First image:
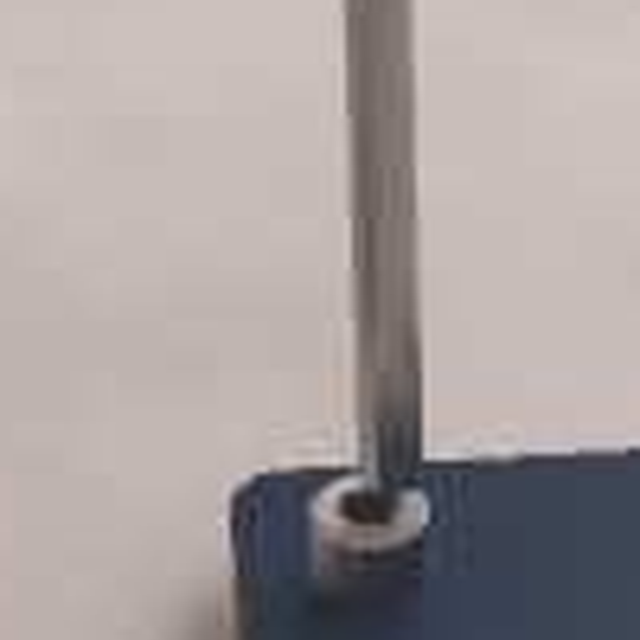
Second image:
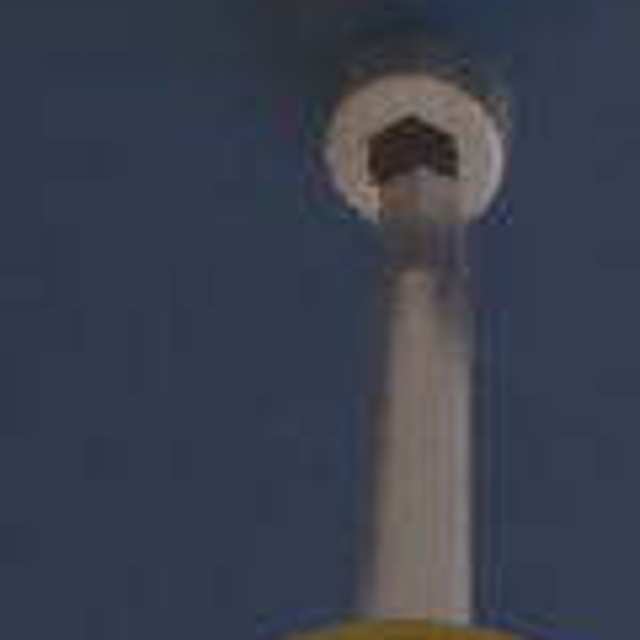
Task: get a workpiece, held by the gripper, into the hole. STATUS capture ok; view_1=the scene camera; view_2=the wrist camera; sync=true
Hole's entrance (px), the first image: (369, 506)
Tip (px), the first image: (391, 482)
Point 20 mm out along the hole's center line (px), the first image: (361, 256)
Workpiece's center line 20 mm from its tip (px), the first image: (384, 215)
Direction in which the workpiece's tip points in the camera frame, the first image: [0.07, 0.91, 0.41]
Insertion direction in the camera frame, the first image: [0.07, 0.86, 0.50]
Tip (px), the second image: (422, 206)
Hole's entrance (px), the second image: (413, 160)
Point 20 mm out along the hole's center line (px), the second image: (356, 381)
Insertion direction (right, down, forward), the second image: [0.02, -0.47, 0.88]
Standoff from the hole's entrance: 1.5 mm
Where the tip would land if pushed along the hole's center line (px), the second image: (426, 190)
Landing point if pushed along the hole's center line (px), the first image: (392, 500)

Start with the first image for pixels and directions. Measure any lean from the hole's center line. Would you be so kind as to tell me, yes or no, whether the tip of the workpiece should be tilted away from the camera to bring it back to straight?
Yes

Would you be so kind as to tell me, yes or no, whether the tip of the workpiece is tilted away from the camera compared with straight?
No

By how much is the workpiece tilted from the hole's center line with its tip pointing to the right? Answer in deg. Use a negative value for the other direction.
0.1

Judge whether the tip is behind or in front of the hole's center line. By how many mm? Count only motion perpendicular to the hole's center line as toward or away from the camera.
0.6 mm behind

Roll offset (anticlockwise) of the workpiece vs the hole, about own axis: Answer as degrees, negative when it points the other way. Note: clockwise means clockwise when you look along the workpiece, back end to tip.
0.0

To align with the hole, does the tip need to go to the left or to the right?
Left

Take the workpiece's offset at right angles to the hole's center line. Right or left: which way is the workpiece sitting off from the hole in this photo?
right

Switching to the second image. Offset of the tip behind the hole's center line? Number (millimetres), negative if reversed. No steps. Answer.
1.4

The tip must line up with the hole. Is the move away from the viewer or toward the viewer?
Toward

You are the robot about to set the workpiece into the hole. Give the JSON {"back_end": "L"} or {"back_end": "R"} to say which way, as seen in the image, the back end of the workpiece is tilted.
{"back_end": "R"}

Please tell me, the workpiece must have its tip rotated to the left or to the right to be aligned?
To the right.
